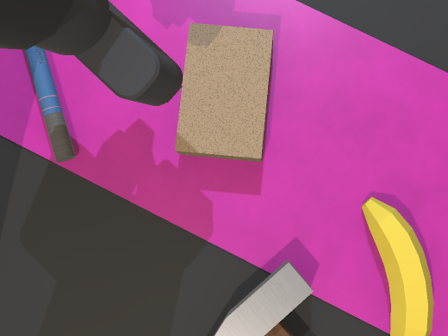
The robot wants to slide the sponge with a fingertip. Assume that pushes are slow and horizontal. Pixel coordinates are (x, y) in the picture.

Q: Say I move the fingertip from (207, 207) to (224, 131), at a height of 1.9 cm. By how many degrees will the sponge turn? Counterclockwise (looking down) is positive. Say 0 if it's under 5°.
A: 0
